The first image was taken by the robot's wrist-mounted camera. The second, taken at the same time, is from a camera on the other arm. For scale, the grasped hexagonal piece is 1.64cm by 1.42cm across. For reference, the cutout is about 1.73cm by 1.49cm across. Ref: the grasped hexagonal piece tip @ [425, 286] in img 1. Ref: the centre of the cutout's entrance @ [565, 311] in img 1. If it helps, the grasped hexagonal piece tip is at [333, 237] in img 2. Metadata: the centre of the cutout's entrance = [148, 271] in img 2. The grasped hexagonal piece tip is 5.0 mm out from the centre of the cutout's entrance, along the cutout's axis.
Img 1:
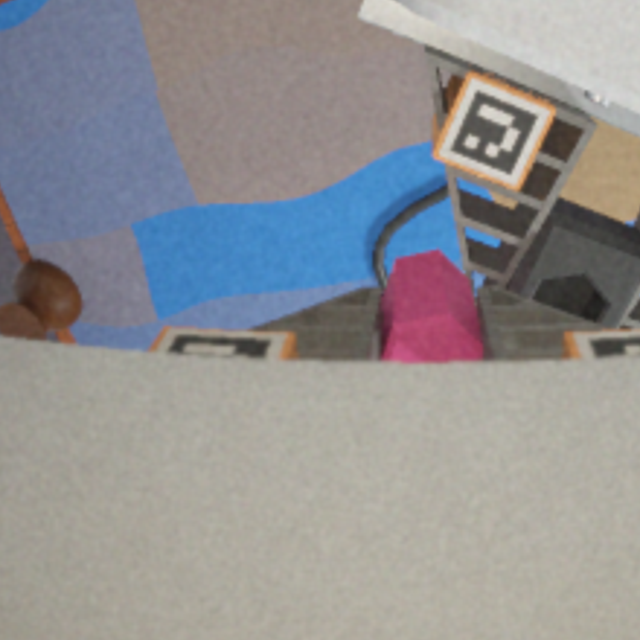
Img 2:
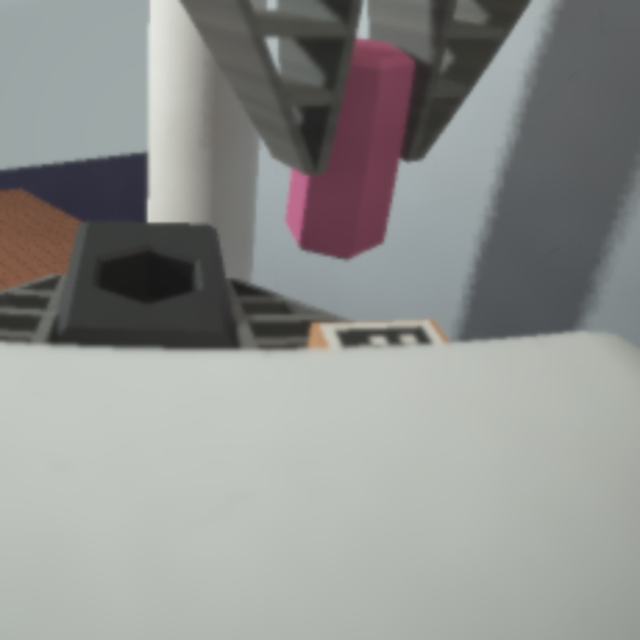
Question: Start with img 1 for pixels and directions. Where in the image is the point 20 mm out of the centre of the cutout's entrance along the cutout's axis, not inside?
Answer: [587, 361]
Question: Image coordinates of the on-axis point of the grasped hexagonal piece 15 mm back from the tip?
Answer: [428, 319]
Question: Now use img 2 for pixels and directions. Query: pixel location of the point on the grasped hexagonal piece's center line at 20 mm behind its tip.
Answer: [350, 119]
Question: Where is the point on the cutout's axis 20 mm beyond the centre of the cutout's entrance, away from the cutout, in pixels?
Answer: [151, 149]
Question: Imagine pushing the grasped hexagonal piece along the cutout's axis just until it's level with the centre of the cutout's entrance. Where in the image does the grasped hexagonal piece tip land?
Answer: [329, 264]
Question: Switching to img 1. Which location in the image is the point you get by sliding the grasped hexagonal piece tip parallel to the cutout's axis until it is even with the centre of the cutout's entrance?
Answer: [425, 275]
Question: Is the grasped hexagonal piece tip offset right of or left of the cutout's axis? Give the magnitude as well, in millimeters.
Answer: 25.4 mm left
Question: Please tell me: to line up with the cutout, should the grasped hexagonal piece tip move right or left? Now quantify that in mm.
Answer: 25.4 mm right
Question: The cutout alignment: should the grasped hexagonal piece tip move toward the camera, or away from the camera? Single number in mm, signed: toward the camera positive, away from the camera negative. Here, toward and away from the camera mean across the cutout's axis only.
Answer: -15.1
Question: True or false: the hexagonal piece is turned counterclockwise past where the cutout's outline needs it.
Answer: True
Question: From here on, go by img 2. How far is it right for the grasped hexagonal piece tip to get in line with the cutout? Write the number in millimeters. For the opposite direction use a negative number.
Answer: -28.6
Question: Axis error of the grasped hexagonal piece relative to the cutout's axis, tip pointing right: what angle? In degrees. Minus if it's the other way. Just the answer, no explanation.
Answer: -1
